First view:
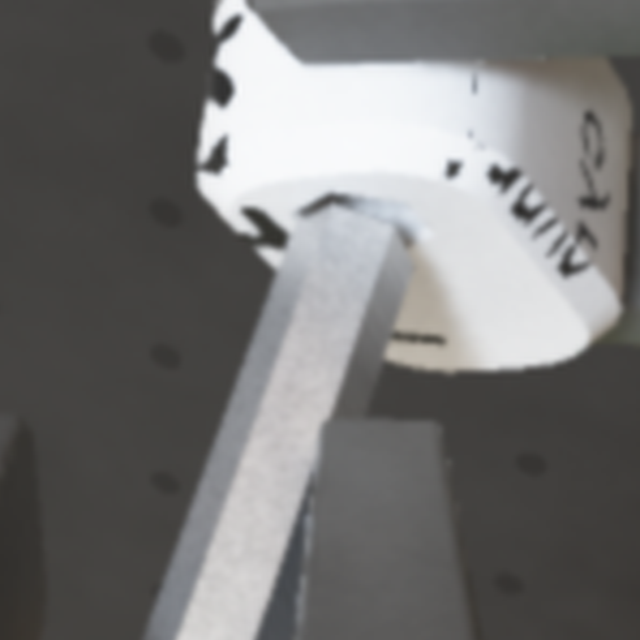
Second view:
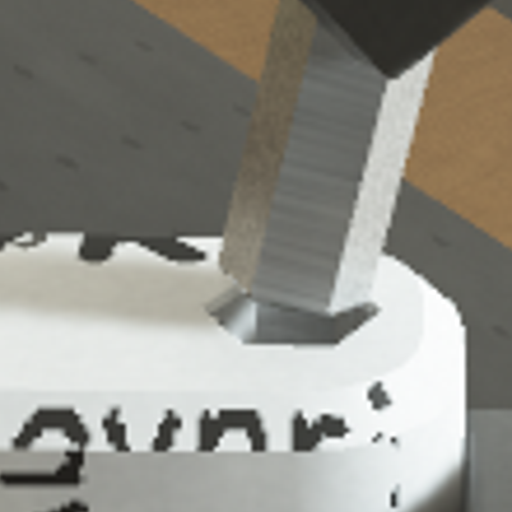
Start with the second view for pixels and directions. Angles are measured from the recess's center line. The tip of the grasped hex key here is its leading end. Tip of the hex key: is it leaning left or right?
Left.
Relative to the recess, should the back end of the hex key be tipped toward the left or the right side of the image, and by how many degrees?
Toward the left side, 14 degrees
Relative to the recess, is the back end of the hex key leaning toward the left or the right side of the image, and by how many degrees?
Toward the right side, 14 degrees
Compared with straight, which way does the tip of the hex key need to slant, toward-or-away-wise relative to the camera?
Away from the camera
